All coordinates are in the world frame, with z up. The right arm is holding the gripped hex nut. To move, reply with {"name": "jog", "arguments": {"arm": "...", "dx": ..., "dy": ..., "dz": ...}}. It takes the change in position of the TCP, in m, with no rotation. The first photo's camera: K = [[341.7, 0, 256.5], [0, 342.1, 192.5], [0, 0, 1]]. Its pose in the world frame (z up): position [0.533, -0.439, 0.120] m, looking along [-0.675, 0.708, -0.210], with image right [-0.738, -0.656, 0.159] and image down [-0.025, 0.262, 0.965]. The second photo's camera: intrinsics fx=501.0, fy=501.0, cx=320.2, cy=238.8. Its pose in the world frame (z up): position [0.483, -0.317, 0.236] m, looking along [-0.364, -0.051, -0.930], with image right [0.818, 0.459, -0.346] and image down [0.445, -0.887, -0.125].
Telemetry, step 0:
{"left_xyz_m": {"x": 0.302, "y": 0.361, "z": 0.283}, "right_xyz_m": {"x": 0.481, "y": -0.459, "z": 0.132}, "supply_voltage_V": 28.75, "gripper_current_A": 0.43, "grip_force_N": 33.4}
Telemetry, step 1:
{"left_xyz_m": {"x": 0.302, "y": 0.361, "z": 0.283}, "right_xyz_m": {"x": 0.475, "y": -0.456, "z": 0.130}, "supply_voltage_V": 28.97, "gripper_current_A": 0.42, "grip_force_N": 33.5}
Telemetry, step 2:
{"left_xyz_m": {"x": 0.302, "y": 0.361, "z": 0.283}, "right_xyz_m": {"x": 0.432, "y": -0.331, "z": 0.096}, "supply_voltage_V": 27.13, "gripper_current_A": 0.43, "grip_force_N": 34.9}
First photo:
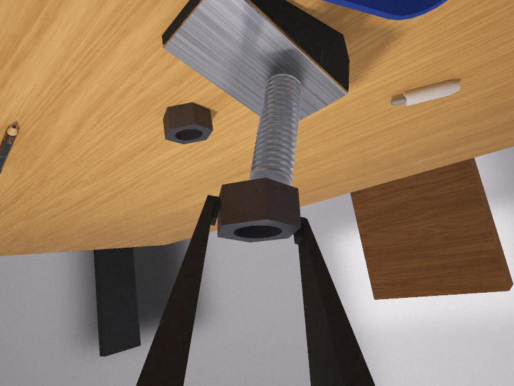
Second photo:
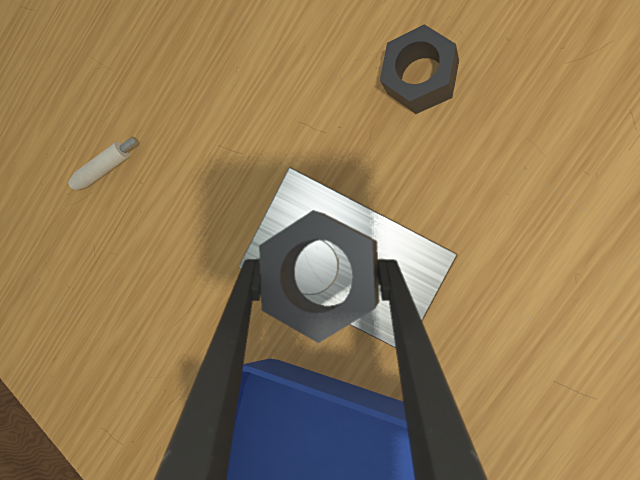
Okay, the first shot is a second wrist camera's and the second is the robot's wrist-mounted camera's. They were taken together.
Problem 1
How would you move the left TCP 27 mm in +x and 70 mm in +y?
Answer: {"name": "jog", "arguments": {"arm": "left", "dx": 0.027, "dy": 0.070, "dz": 0.000}}
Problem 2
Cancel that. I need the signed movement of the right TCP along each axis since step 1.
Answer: {"x": -0.043, "y": 0.125, "z": -0.034}
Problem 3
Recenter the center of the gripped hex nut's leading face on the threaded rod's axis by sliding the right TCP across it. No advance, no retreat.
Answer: {"name": "jog", "arguments": {"arm": "right", "dx": -0.005, "dy": -0.002, "dz": 0.002}}
